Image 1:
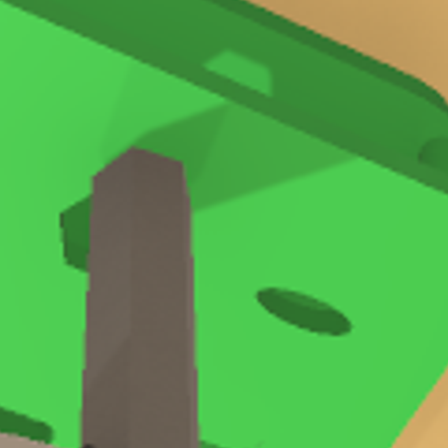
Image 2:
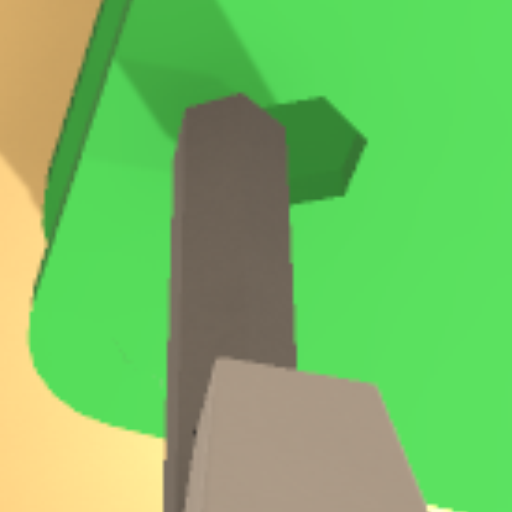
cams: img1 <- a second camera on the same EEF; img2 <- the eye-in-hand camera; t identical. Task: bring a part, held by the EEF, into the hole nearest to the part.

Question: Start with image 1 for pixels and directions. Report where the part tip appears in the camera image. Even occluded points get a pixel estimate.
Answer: [142, 188]
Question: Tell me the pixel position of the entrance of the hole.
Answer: [113, 235]
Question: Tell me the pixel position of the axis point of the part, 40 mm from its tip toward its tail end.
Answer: [140, 431]
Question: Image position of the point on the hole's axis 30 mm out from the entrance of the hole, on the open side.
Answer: [115, 411]
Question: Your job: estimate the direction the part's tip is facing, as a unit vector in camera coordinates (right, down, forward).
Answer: [-0.02, -0.63, 0.77]
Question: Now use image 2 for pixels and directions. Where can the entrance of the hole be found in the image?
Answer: [301, 152]
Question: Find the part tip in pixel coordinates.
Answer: [229, 139]
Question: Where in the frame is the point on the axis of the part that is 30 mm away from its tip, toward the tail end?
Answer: [230, 340]
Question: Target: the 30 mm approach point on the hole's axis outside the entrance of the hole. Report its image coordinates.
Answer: [313, 346]
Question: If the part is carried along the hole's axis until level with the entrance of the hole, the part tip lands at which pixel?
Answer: [229, 132]
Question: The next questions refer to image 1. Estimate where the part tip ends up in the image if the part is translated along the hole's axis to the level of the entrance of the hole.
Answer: [142, 182]
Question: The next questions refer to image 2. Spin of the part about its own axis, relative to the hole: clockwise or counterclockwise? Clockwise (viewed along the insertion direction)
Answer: Counterclockwise
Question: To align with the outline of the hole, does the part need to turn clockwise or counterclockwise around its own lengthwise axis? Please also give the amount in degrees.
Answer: Clockwise, 5.7°
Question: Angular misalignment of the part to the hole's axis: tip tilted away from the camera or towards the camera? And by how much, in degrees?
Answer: Towards, 1.2°
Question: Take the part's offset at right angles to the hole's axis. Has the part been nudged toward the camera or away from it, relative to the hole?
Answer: Toward it
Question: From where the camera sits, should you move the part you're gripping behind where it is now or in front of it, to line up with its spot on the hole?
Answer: Behind
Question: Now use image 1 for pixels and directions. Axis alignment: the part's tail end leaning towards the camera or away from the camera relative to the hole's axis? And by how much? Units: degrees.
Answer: Towards, 0.2°
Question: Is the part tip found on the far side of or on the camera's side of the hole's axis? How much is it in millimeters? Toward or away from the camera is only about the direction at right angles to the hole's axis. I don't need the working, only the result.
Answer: Camera's side, 6.2 mm
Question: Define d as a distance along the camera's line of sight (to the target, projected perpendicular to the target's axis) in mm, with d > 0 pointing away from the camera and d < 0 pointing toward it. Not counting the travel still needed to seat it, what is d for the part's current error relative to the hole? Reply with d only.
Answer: -6.2
